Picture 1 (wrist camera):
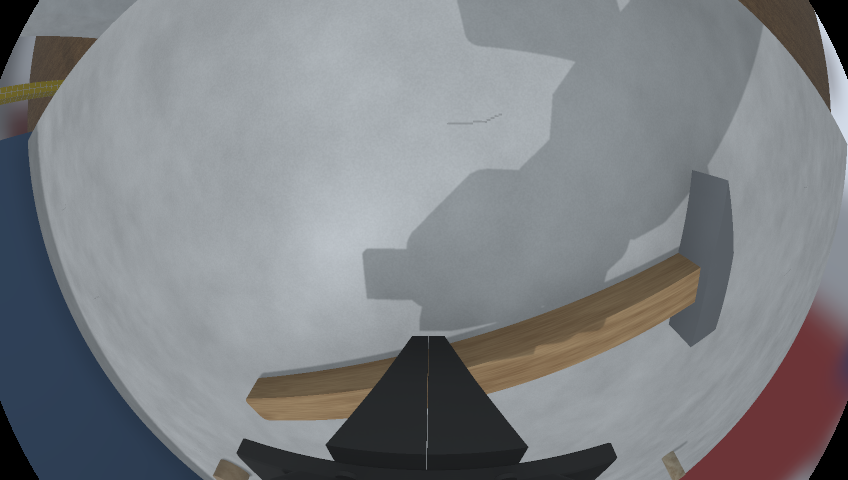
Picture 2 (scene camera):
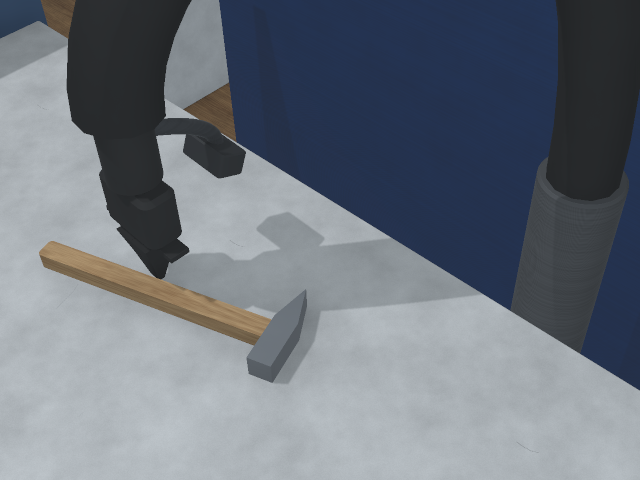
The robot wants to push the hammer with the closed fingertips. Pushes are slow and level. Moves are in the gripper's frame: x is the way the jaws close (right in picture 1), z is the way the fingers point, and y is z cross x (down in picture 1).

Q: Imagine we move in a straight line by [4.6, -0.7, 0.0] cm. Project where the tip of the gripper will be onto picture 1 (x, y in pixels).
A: [540, 323]

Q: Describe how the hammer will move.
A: It slides along with almost no turn.

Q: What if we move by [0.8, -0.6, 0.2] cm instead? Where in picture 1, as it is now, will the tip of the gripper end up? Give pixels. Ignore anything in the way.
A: [448, 325]

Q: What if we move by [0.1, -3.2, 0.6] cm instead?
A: [430, 261]

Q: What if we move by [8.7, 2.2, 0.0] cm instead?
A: [599, 361]
